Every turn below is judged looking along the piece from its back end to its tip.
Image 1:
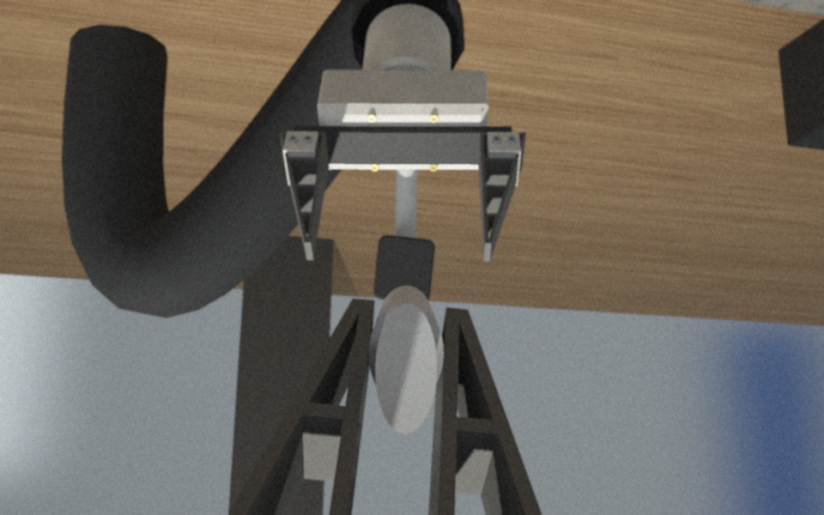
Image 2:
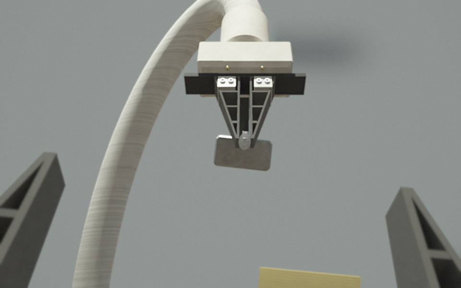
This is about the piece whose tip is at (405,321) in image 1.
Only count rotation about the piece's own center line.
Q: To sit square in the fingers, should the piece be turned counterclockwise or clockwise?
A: Clockwise
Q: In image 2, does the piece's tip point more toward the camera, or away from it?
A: Toward
